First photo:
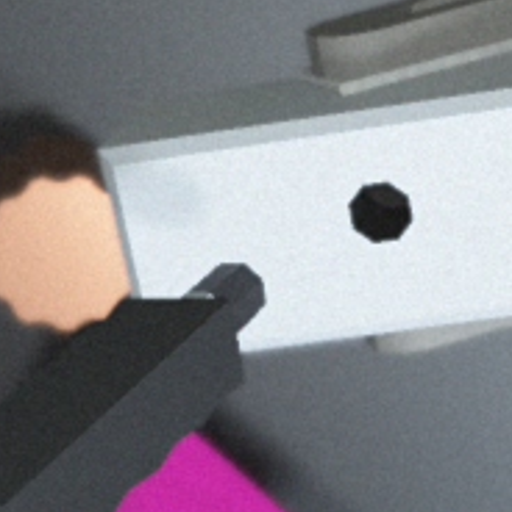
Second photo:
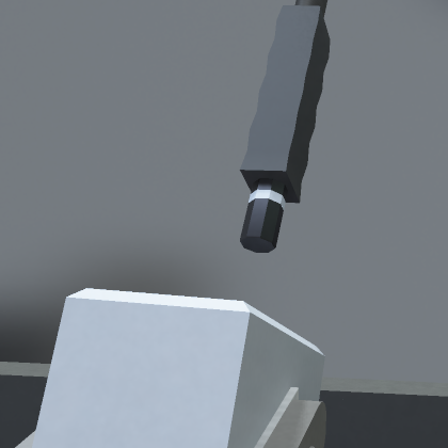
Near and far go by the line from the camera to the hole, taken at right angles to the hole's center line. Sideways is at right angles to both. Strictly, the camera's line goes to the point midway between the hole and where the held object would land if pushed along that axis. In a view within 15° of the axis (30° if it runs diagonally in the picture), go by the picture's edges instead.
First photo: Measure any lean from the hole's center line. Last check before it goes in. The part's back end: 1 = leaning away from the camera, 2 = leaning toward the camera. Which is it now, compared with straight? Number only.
1

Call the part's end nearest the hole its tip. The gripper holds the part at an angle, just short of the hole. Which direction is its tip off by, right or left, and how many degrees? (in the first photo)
Right, 11.7 degrees

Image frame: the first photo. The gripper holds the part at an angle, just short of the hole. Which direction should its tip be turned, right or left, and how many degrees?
Left, 11.7 degrees

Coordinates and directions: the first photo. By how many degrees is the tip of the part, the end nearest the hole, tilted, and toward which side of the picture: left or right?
11.7° to the right

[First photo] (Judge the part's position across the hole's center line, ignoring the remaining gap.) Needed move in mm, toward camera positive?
5.8 mm

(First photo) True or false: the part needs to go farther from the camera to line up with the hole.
False

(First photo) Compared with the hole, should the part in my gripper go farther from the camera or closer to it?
It should go closer to the camera.

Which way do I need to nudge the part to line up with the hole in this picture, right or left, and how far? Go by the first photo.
Right, 7.1 mm

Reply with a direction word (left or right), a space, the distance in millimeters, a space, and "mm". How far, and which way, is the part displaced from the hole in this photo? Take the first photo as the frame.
left 7.1 mm

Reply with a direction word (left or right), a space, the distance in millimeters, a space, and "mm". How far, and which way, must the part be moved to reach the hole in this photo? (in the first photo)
right 7.1 mm
